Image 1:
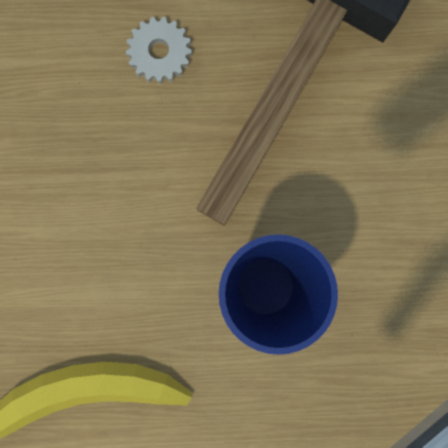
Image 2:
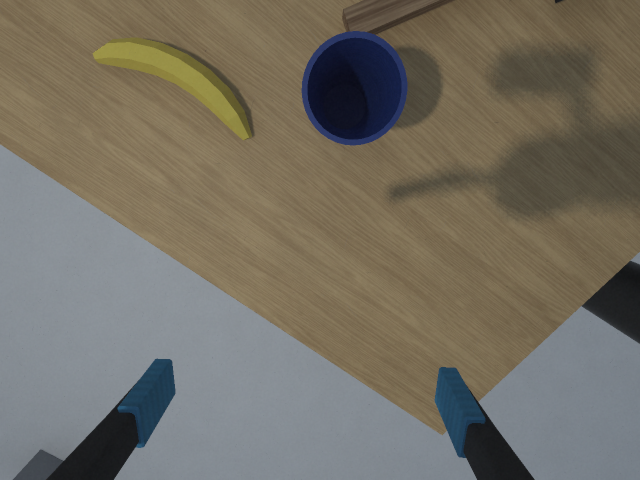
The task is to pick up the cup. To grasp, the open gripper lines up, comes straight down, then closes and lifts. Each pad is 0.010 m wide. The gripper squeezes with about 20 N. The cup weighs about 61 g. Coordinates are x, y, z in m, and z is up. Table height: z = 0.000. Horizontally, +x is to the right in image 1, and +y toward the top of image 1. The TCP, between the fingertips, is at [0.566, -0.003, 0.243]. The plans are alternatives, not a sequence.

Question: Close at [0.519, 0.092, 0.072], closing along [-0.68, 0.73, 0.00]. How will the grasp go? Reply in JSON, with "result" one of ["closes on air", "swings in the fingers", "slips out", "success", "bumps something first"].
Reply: {"result": "success"}

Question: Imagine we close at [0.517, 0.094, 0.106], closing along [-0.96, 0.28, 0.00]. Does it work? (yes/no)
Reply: yes

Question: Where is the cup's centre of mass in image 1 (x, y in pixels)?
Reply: [270, 289]
